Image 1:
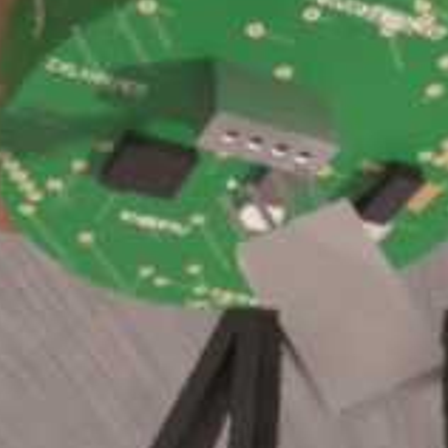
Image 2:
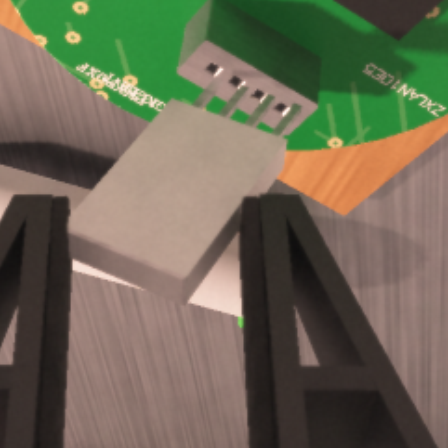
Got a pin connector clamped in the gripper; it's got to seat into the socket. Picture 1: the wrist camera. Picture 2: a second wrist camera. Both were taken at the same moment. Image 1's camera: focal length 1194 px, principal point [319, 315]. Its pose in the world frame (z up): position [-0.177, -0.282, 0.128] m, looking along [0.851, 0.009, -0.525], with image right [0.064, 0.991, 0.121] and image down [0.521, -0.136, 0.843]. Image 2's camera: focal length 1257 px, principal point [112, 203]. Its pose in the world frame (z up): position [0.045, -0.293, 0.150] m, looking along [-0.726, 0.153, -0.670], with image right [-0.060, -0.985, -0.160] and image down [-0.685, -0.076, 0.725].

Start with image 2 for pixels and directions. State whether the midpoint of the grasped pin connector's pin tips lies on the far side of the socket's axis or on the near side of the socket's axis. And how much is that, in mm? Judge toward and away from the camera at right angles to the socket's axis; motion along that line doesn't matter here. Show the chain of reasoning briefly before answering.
Image 2: tip at [257, 94], socket at [247, 89]
Image 1: tip at [261, 181], socket at [268, 146]
Let g be the gap along the axis, d the offset away from image 2's camera, and s the offset to the right in image 2
s ≈ 1.3 mm
In image 2 it looks 0.4 mm out along the axis: 0.67 g + 0.75 d = 0.4
In image 1 it looks 4.2 mm out along the axis: 0.77 g - 0.64 d - 0.04 s = 4.2
Solving: g = 3.4 mm, d = -2.5 mm
Answer: 2.5 mm to the near side
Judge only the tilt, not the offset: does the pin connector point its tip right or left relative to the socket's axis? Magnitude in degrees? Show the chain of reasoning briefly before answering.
Tip at [257, 94]
30 mm back along its center line: [138, 245]
If it were straight, that would be at [234, 281]
The difference has a component of 100.0 px left
At about 9.38 px/mm, that's 100.0 / 9.38 = 10.7 mm
Its rear end leans asin(10.7 / 30) = 21° that way, so its tip points right
Answer: 21° right
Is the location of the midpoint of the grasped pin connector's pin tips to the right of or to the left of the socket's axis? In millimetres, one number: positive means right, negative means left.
+1.3
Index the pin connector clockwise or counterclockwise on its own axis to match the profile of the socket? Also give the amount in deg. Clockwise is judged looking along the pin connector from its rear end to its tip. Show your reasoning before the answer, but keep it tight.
Across its tip, its midline runs from [215, 79] to [301, 109]
Matched to the socket, that would run from [223, 61] to [292, 125]
So it's rolled about 32° counterclockwise
Answer: 32° clockwise
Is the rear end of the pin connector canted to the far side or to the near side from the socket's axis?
near side
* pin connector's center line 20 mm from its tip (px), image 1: [336, 303]
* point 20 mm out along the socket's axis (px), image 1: [285, 277]
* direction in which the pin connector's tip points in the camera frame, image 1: [-0.46, -0.78, 0.42]
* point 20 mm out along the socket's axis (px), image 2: [232, 204]
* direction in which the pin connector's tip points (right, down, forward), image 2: [0.50, -0.60, 0.63]
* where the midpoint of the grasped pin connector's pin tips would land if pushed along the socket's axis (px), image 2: [260, 75]
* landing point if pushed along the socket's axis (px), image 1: [258, 159]
